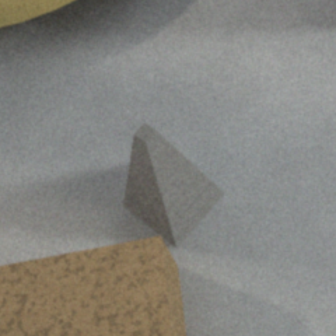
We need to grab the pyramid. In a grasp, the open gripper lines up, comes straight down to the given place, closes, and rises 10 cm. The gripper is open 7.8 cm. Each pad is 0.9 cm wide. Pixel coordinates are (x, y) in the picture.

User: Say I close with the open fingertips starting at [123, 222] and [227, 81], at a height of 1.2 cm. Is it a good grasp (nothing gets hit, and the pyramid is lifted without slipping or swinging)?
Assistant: Yes.
